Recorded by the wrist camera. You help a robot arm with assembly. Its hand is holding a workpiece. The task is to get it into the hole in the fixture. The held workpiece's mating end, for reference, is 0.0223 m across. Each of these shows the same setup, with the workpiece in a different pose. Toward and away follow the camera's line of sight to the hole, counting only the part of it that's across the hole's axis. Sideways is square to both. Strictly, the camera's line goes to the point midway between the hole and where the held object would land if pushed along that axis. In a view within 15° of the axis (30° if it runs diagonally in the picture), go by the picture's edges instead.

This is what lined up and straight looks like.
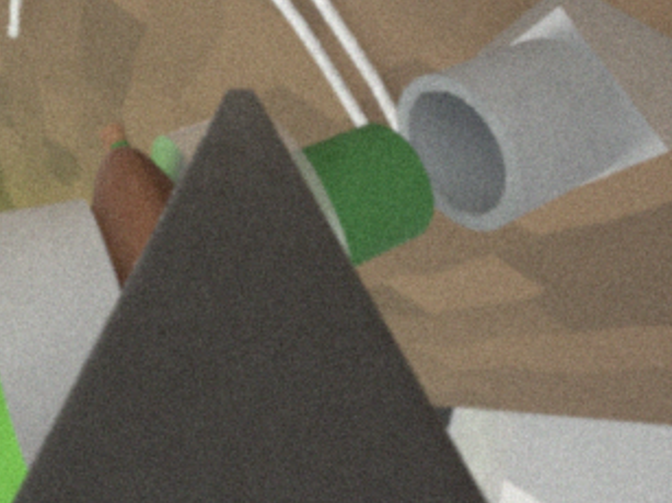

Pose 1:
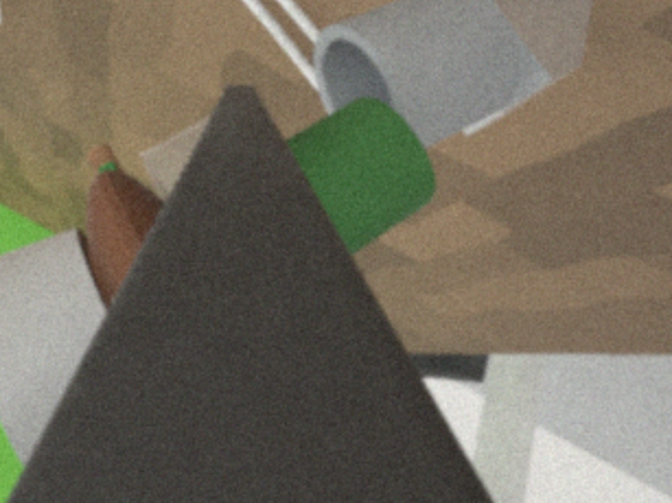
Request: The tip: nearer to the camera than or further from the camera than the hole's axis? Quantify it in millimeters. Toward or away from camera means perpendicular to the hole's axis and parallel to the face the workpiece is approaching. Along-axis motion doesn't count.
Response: 14.0 mm nearer
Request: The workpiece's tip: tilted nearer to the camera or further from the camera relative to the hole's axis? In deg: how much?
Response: 5 degrees nearer
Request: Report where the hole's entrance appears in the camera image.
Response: [355, 96]
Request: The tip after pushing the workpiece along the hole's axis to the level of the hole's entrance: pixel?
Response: [417, 136]
